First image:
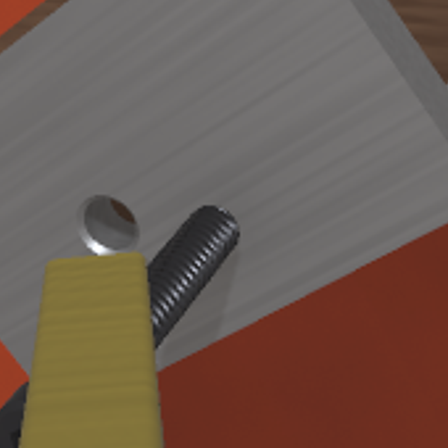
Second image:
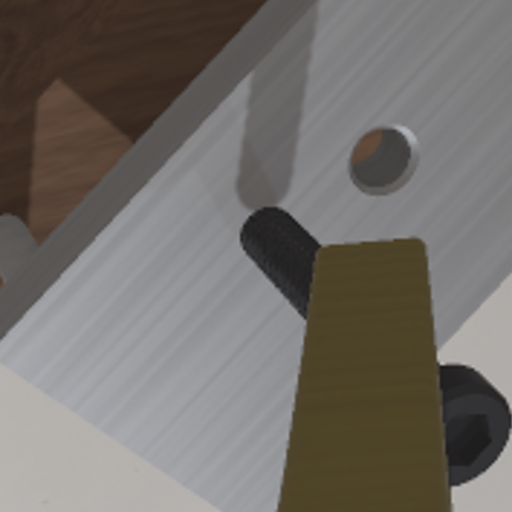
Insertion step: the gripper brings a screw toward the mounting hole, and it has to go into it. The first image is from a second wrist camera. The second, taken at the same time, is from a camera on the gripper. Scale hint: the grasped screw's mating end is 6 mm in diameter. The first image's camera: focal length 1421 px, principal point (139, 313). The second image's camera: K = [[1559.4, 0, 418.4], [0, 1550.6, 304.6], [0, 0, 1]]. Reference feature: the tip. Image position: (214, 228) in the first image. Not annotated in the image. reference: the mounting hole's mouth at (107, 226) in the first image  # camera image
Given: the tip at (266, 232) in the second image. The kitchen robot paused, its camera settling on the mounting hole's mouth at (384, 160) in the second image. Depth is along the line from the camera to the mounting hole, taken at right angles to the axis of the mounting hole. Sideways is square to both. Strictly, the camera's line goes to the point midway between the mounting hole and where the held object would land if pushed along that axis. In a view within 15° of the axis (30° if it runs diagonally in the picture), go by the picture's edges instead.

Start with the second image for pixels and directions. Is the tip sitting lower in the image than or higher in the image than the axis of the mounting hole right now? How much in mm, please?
lower, 13.4 mm
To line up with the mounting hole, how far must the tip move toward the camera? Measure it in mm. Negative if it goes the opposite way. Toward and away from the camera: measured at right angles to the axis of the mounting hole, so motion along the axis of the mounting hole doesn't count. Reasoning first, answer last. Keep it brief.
The second image: tip at (266, 232), mounting hole at (384, 160)
The first image: tip at (214, 228), mounting hole at (107, 226)
Let g be the gap along the axis, d the offset away from the second image's camera, and s the offset downward in the second image
s ≈ 13.4 mm
In the second image it looks -4.2 mm out along the axis: 0.55 g + 0.83 d - 0.06 s = -4.2
In the first image it looks -7.9 mm out along the axis: 0.61 g - 0.17 d - 0.77 s = -7.9
Solving: g = 2.4 mm, d = -5.7 mm
Final answer: -5.7
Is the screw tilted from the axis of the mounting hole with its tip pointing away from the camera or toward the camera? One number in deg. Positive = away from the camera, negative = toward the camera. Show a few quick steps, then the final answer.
Tip at (266, 232)
30 mm back along its center line: (397, 370)
If it were straight, that would be at (397, 373)
The difference has a component of 2.4 px toward the camera
At about 9.25 px/mm, that's 2.4 / 9.25 = 0.3 mm
Its rear end leans asin(0.3 / 30) = 1° that way, so its tip points away from the camera
Final answer: +1
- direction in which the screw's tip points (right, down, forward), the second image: [-0.44, -0.42, 0.79]
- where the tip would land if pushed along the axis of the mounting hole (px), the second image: (258, 223)
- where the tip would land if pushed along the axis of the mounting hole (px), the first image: (223, 218)
